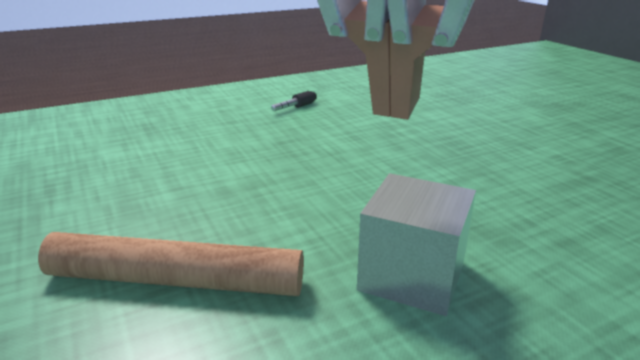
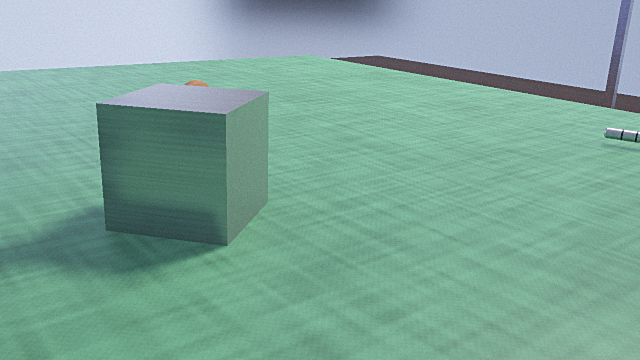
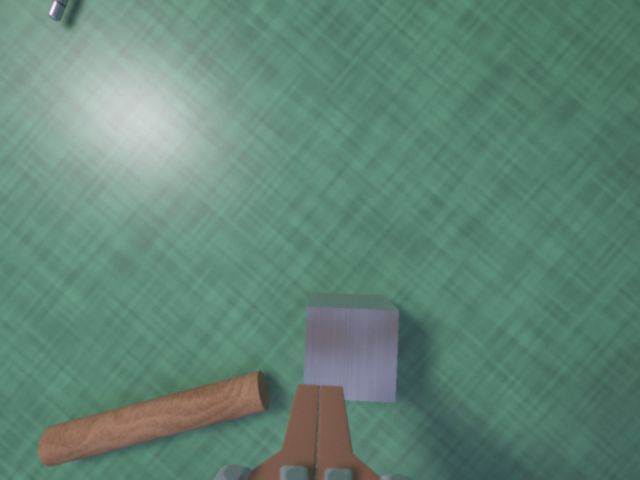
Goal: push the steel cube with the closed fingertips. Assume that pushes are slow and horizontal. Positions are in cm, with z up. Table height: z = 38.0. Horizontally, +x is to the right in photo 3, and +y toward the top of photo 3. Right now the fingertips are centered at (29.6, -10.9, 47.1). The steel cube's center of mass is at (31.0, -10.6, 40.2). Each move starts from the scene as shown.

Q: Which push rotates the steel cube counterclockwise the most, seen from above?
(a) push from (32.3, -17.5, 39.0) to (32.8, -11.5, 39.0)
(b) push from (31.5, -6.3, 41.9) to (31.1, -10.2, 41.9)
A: (a)

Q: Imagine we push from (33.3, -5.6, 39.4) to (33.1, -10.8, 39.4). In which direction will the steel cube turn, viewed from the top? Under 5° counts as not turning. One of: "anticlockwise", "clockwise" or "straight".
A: clockwise

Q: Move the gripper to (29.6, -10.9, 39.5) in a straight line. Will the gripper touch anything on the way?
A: Yes

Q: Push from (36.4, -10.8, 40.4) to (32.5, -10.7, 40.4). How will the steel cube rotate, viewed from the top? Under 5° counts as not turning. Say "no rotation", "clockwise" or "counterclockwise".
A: no rotation

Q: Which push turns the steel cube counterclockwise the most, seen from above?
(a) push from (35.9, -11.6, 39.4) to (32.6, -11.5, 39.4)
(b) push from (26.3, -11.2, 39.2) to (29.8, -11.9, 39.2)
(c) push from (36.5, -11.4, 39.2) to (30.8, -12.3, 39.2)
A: (b)
